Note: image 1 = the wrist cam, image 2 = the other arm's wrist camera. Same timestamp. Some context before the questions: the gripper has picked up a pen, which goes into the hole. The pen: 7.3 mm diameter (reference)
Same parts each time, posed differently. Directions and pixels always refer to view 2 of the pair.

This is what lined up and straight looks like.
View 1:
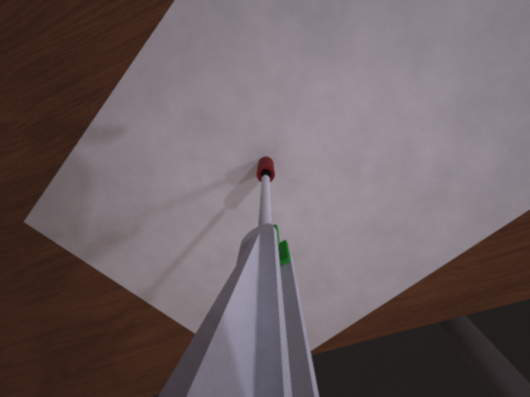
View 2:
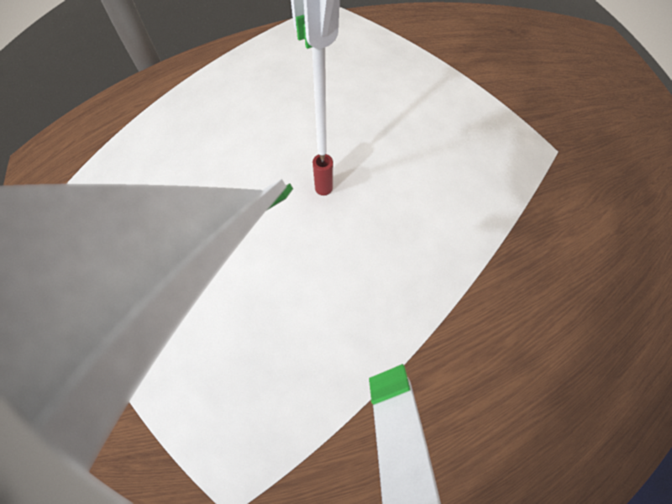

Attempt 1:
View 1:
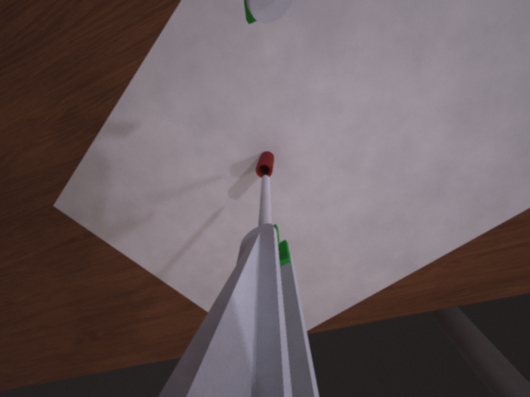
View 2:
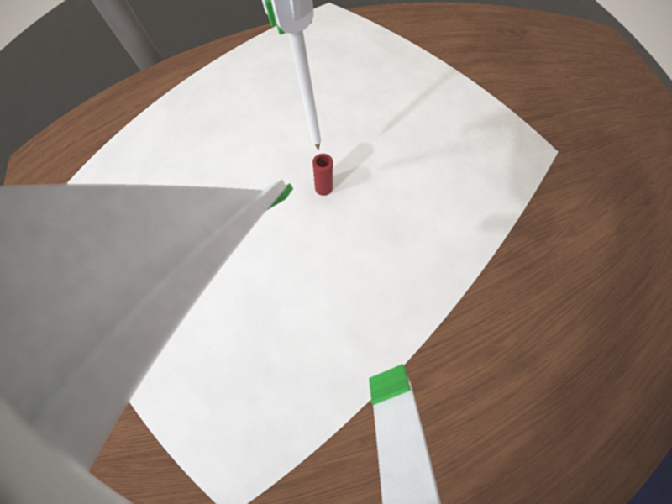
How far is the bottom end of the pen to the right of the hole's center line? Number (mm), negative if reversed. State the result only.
-3

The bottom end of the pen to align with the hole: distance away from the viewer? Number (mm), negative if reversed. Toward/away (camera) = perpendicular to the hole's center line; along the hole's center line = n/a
1

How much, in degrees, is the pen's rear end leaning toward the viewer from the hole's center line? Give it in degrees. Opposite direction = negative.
3.9
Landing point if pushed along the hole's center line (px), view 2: x=319, y=163
